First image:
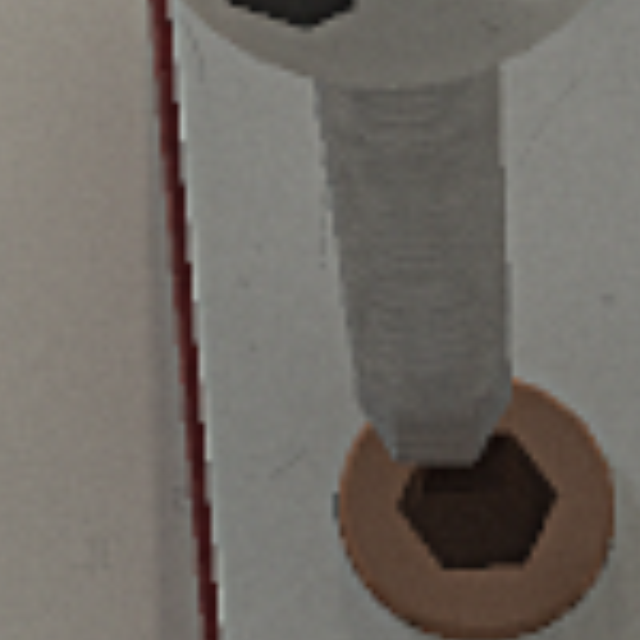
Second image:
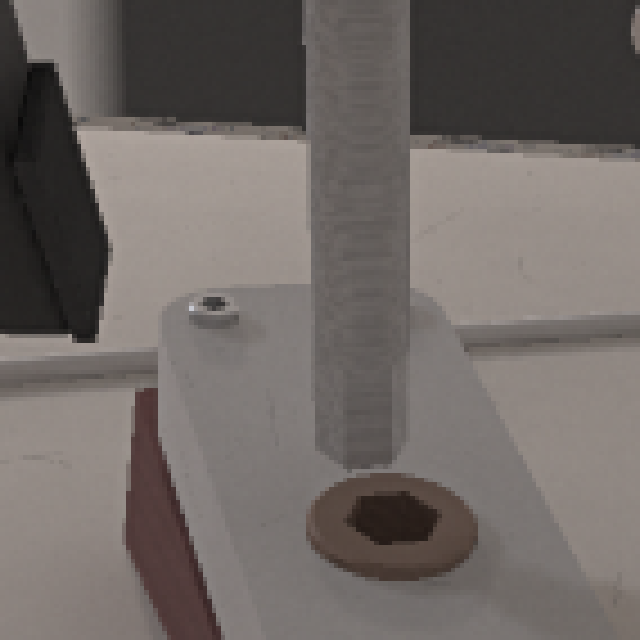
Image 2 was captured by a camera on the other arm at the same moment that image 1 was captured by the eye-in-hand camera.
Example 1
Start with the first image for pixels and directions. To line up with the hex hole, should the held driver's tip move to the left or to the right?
right
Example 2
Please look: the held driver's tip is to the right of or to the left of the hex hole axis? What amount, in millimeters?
left, 3 mm
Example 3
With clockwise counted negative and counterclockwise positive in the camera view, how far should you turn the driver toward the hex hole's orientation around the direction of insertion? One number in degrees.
+4°
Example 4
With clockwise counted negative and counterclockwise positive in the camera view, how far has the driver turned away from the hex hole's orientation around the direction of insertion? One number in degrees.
-4°
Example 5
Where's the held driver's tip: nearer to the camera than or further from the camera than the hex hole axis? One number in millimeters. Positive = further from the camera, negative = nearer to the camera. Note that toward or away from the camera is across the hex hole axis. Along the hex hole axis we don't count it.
3
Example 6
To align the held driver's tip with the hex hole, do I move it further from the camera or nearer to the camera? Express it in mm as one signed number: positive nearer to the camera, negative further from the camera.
3
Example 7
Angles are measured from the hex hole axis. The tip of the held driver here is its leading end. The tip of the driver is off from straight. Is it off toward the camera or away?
away
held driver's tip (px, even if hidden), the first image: (434, 402)
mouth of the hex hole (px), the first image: (477, 500)
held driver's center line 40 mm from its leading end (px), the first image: (408, 94)
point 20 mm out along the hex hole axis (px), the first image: (501, 363)
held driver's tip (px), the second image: (362, 448)
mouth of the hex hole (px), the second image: (393, 518)
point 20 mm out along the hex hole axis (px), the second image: (410, 314)
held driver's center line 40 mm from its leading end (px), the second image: (357, 12)
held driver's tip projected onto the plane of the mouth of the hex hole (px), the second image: (358, 495)
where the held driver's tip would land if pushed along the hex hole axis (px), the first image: (430, 435)
